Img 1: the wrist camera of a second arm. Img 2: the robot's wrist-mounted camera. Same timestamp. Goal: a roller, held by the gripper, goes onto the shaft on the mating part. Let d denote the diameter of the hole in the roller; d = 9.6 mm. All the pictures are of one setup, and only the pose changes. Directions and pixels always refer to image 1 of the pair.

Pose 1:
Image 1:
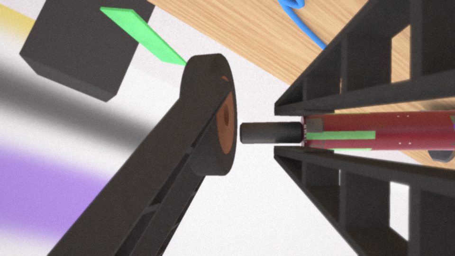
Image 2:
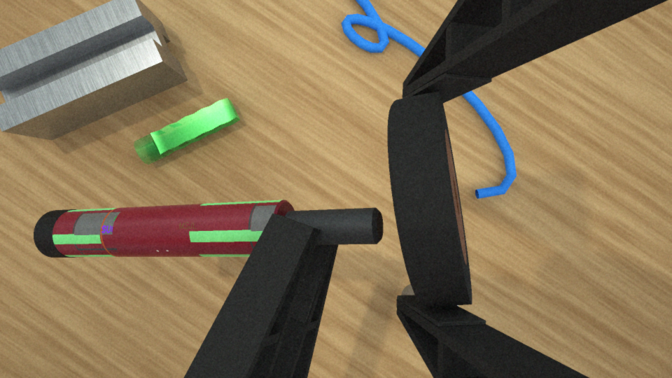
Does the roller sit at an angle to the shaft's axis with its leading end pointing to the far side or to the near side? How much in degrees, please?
Near side, 5°

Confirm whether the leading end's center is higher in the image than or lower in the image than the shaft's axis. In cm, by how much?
Higher, 0.76 cm

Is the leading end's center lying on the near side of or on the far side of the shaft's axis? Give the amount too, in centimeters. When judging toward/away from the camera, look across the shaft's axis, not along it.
Far side, 0.67 cm

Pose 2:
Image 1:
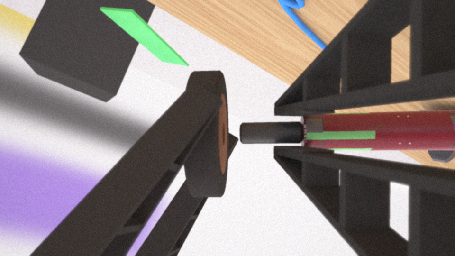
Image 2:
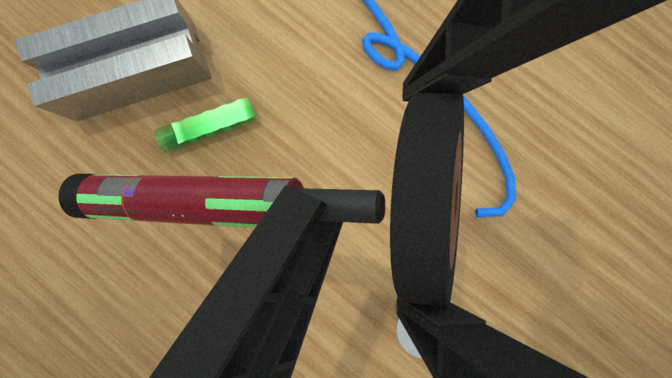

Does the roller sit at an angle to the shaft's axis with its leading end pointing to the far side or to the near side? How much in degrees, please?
Far side, 2°

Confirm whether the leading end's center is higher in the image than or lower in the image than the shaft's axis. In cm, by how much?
Lower, 0.01 cm

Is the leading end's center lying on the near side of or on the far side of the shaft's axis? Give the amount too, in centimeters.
Far side, 0.28 cm

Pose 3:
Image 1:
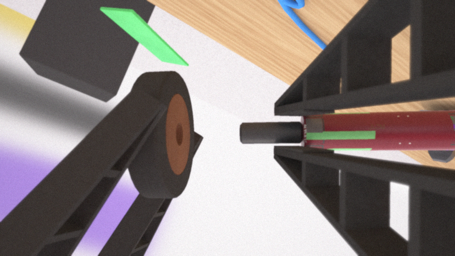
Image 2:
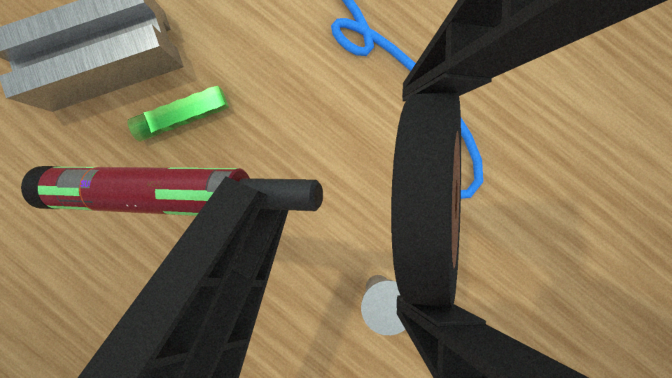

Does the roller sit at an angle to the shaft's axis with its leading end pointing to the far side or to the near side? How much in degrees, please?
0°

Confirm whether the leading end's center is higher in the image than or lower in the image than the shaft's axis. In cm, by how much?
0.00 cm

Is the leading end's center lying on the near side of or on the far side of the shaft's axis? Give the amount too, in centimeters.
0.00 cm

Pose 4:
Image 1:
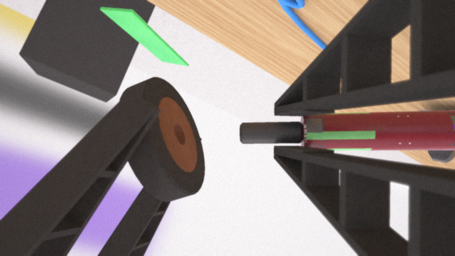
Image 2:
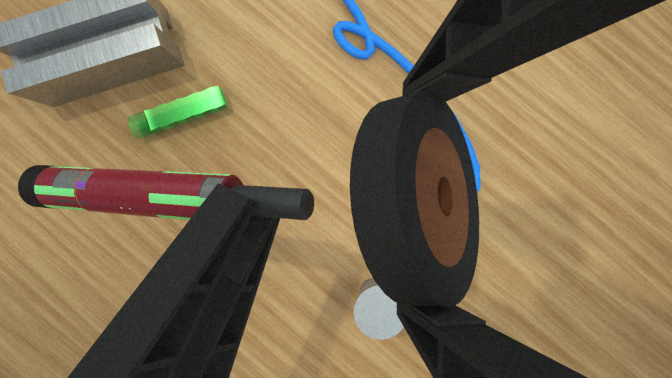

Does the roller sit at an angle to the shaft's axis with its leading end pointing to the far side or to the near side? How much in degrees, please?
Near side, 6°

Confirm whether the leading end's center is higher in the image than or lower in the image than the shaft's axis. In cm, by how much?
0.00 cm

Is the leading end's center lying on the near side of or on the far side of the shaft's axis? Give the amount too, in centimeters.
Far side, 0.26 cm

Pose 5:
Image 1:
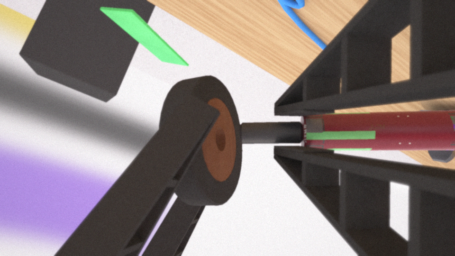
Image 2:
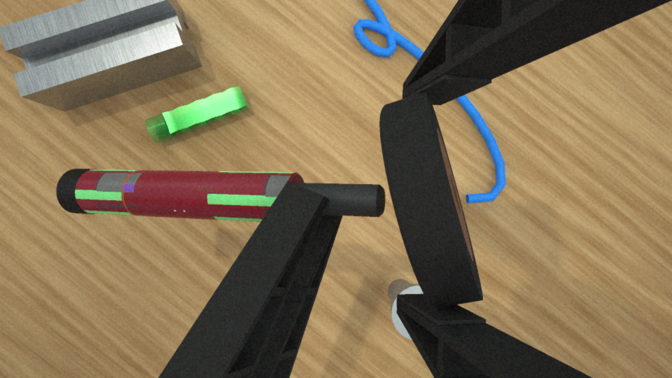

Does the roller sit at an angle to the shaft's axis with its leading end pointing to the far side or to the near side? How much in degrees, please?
Near side, 15°

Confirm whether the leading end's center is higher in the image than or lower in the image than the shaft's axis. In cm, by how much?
Lower, 0.23 cm

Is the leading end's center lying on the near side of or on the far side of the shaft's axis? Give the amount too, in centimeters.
Near side, 0.10 cm
